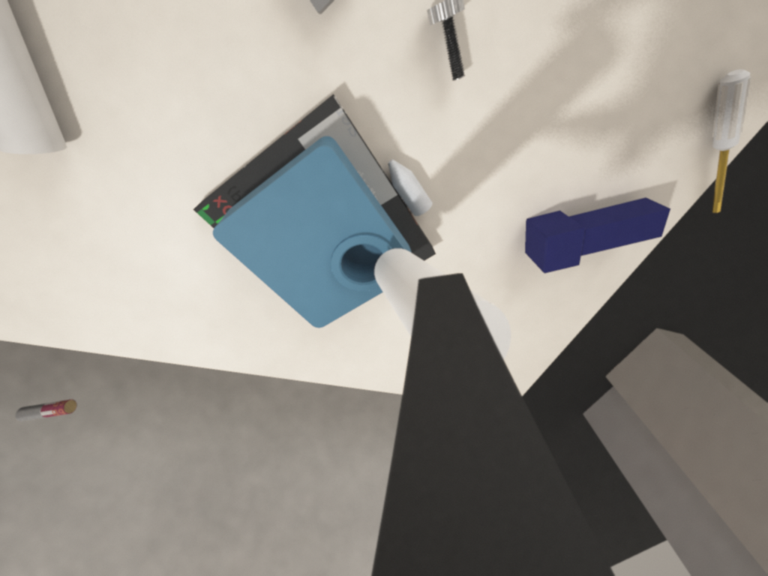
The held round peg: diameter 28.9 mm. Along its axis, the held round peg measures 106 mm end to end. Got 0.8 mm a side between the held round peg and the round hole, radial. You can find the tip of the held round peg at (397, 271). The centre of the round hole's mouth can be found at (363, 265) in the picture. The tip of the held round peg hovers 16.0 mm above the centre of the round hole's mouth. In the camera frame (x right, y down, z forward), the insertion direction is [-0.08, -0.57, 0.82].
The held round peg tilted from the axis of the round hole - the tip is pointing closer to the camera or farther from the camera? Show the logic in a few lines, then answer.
Tip at (397, 271)
30 mm back along its center line: (408, 283)
If it were straight, that would be at (403, 300)
The difference has a component of 14.1 px closer to the camera
At about 1.45 px/mm, that's 14.1 / 1.45 = 9.7 mm
Its tail end leans asin(9.7 / 30) = 19° that way, so its tip points farther from the camera
Answer: Farther

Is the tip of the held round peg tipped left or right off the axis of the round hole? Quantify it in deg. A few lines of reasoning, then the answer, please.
Tip at (397, 271)
30 mm back along its center line: (408, 283)
If it were straight, that would be at (403, 300)
The difference has a component of 7.0 px right
At about 1.82 px/mm, that's 7.0 / 1.82 = 3.8 mm
Its tail end leans asin(3.8 / 30) = 7° that way, so its tip points left
Answer: 7 deg left

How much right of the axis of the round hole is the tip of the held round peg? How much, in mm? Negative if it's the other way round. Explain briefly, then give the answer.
Tip at (397, 271), round hole at (363, 265)
Gap along the axis ≈ 16.0 mm
Pushed straight in, it lands at (394, 258)
Its miss has a component of 31.1 px right
Scale that way ≈ 1.48 px/mm
Offset = 31.1 / 1.48 = 21.0 mm
Answer: 21.0
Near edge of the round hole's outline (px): (359, 245)
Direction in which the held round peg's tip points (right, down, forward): [-0.16, -0.25, 0.95]
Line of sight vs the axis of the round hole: 32 deg
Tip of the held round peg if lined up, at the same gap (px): (364, 278)
